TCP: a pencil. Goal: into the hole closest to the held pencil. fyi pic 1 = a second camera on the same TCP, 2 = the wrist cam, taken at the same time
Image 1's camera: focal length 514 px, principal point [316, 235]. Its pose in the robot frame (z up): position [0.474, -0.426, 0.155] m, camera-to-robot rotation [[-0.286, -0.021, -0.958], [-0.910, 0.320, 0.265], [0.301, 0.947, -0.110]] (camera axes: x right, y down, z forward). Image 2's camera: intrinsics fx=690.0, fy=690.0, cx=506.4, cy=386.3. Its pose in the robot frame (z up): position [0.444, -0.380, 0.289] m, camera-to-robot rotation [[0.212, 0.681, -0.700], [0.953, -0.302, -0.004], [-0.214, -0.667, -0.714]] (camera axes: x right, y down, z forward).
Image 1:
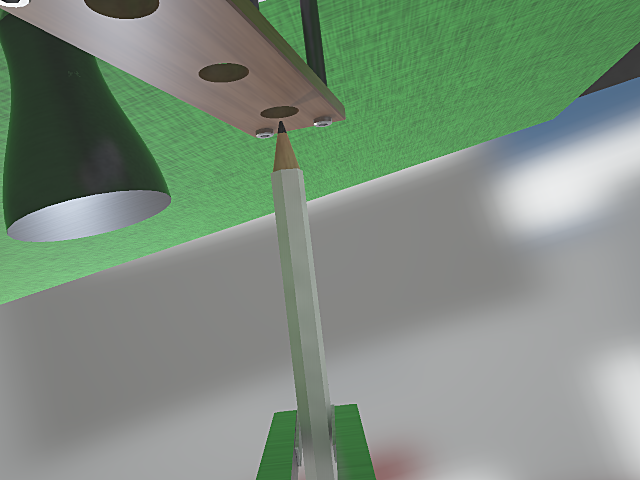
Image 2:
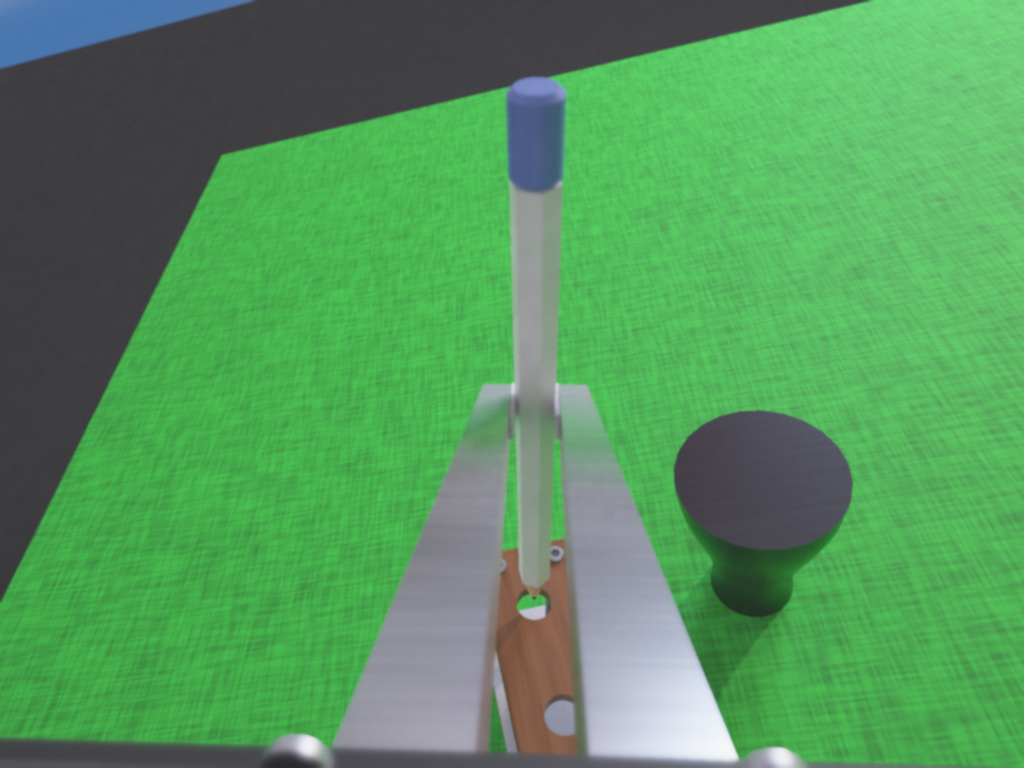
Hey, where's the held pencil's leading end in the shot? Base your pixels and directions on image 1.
[280, 121]

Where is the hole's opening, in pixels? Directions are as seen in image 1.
[279, 112]

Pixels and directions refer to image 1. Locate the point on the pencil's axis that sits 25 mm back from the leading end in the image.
[292, 218]

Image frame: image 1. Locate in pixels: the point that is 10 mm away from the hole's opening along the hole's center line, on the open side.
[284, 150]

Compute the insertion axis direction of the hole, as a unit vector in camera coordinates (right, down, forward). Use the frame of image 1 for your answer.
[-0.12, -0.99, 0.06]

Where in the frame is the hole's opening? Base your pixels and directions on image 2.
[534, 602]

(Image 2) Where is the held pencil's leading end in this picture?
[534, 598]

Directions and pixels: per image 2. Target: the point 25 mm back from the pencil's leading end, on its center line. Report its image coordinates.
[534, 549]

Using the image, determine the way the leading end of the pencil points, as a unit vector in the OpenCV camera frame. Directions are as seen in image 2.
[0.03, 0.71, 0.70]

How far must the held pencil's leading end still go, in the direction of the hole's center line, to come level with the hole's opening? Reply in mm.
2 mm

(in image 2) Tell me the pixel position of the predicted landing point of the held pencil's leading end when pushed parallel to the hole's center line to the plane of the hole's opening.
[534, 602]

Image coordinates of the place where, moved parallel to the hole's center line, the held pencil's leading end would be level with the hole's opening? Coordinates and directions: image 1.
[279, 112]
